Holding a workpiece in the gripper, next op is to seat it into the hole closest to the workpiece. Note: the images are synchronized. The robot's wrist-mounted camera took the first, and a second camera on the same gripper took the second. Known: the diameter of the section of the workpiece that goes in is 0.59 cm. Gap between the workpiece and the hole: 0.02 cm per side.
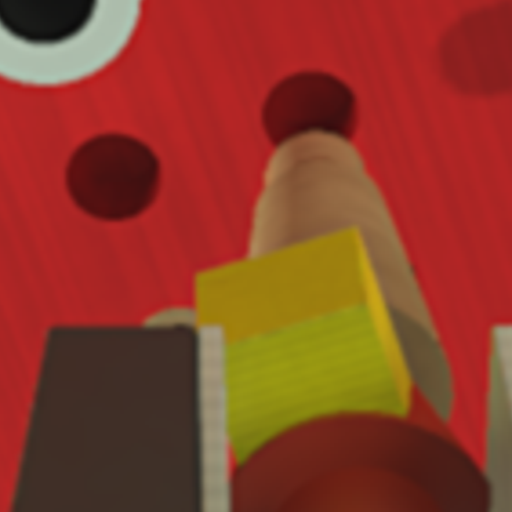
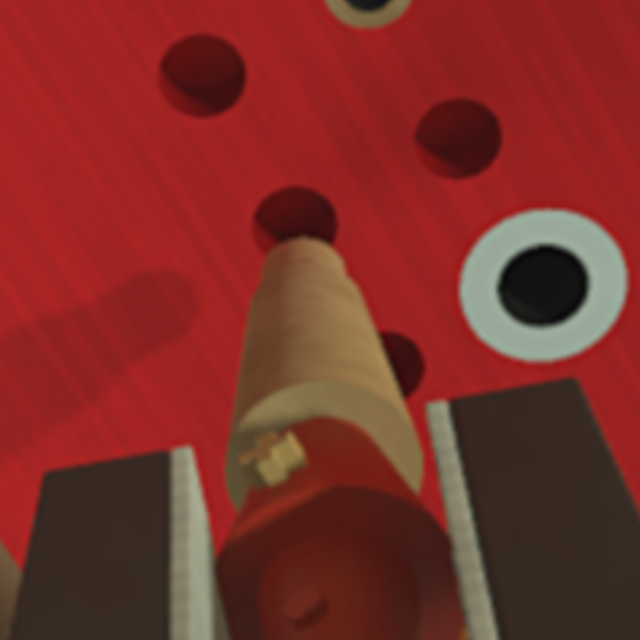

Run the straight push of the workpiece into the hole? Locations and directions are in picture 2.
Yes. It's lined up and straight, so slide it straight in.
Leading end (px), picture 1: (315, 175)
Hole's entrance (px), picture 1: (310, 115)
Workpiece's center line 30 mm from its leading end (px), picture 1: (344, 426)
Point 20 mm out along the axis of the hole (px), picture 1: (327, 257)
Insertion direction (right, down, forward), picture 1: [0.00, -0.39, 0.92]
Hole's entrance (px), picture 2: (294, 226)
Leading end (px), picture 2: (302, 276)
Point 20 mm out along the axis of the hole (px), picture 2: (308, 349)
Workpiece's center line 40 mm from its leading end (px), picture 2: (336, 589)
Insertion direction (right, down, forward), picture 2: [0.00, -0.39, 0.92]
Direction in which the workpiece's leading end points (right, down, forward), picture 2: [0.00, -0.39, 0.92]
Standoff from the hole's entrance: 9 mm
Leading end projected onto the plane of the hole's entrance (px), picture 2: (296, 225)
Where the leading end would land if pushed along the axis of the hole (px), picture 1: (309, 116)
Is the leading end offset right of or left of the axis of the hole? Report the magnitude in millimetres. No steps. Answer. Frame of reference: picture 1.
0 mm
